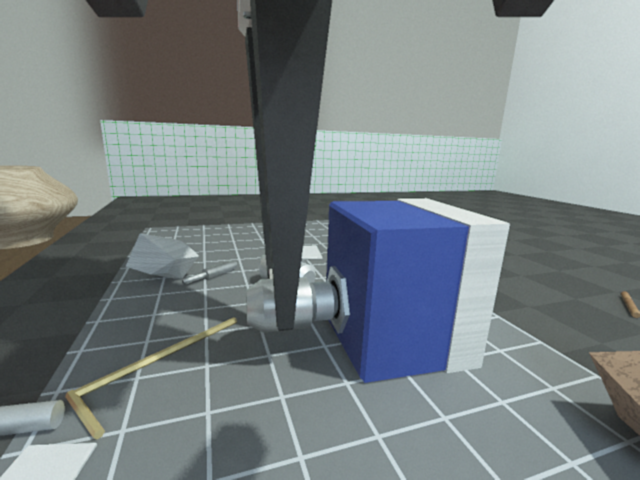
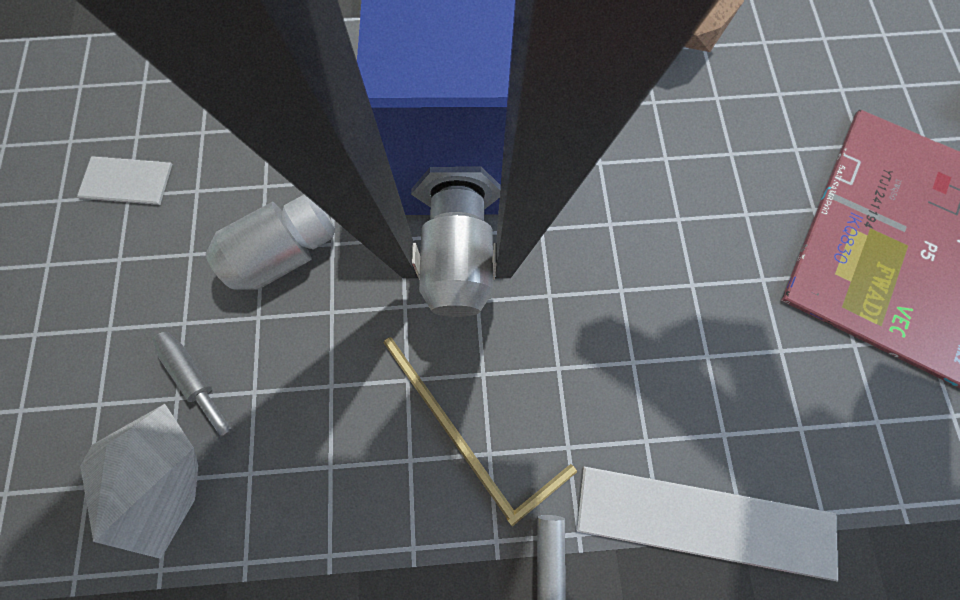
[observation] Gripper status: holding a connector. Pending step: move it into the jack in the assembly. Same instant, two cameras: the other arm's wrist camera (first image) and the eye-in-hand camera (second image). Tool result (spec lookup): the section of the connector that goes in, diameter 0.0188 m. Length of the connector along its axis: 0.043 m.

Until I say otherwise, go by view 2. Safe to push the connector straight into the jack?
Yes. It's lined up and straight, so guide it straight in.
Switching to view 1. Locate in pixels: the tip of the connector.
(334, 299)
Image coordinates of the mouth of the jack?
(334, 299)
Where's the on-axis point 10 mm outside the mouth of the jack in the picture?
(315, 300)
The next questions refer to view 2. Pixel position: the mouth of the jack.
(457, 194)
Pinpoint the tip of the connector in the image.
(457, 195)
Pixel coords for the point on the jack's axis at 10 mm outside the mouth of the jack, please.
(457, 219)
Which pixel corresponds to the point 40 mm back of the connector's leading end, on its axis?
(456, 303)
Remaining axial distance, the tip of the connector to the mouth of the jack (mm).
0.2 mm
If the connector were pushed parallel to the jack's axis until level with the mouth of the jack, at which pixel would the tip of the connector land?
(457, 194)
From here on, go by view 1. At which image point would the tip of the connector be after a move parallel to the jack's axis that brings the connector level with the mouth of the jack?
(334, 299)
